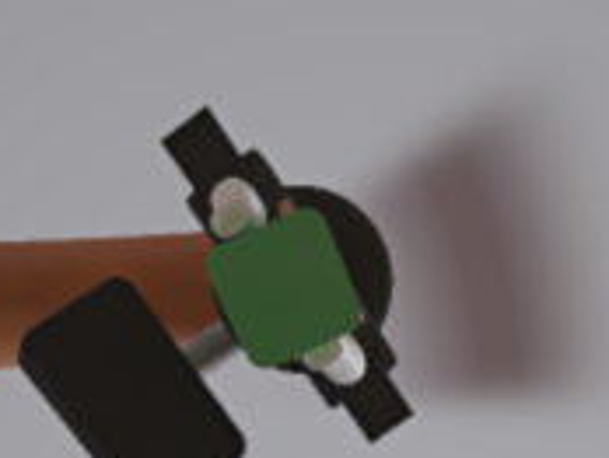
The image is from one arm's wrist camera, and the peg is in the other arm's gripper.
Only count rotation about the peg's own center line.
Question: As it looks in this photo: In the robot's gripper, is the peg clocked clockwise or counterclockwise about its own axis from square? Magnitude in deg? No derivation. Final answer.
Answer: 11° clockwise
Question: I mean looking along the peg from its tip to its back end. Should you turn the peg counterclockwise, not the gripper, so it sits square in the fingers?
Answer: Yes
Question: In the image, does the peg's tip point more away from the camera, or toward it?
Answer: Toward
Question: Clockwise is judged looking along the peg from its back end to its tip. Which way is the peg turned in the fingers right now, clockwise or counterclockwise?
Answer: Counterclockwise
